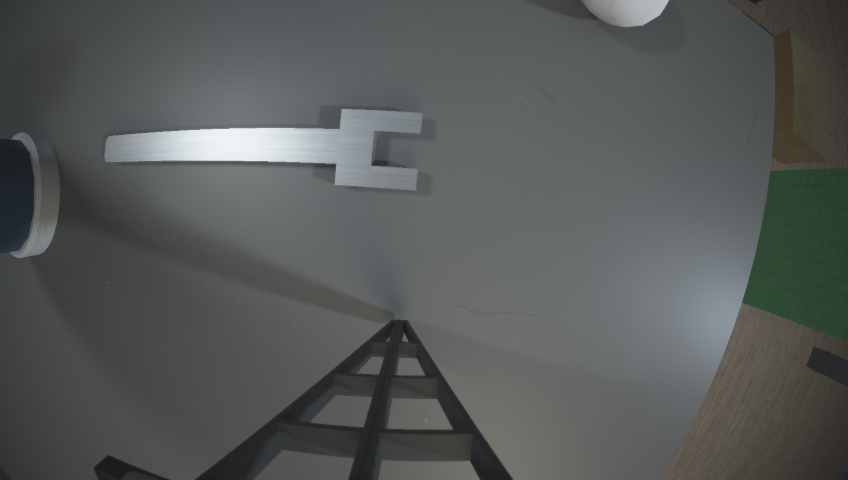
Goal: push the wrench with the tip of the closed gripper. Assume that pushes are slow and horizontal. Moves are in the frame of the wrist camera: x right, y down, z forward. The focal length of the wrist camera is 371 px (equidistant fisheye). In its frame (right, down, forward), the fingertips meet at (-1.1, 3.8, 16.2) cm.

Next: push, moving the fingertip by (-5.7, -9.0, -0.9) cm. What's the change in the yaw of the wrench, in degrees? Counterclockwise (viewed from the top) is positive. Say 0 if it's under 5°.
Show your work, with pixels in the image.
The push goes from (399, 325) to (274, 124).
In the image, it goes mostly up.
The center of mass is at (245, 145).
The push's line passes right of the center of mass.
Pushing up, right of the center of mass, turns it counterclockwise.
Answer: 11
